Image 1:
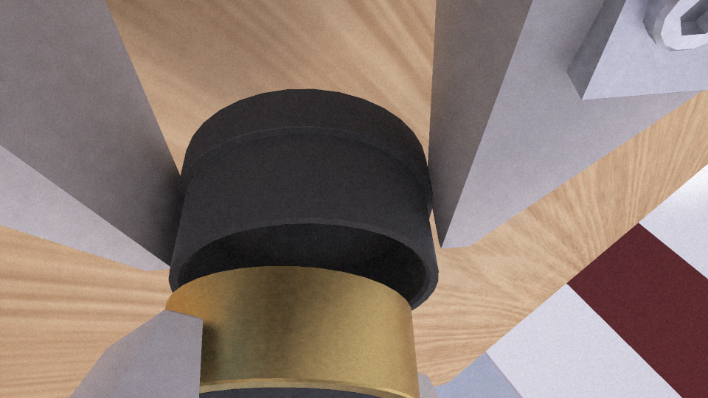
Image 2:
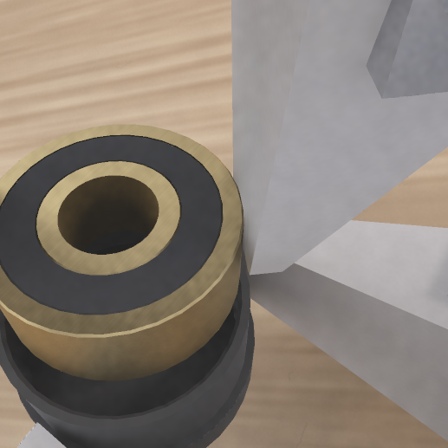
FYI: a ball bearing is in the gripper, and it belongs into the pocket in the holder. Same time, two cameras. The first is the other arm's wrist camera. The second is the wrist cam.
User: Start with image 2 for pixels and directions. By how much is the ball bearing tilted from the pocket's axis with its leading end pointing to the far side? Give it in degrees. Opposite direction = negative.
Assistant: -2
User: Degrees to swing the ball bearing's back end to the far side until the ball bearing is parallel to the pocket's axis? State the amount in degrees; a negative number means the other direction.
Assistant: -2
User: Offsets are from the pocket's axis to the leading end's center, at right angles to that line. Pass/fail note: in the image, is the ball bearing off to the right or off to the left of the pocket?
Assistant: Off to the right
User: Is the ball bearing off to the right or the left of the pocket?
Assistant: It's off to the right.
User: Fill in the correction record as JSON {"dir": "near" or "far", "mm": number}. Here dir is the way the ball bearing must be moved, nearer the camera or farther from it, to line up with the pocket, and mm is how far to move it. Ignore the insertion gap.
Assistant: {"dir": "near", "mm": 2.4}
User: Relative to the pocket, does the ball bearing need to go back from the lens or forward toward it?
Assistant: Forward toward the lens, 2.4 mm.
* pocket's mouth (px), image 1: (307, 290)
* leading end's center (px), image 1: (292, 320)
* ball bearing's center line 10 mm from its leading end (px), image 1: (288, 383)
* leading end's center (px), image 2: (121, 266)
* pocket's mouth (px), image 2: (119, 294)
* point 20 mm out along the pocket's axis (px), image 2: (98, 226)
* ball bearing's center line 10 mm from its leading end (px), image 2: (112, 230)
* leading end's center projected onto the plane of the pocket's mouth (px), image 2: (125, 280)
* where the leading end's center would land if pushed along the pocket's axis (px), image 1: (293, 294)
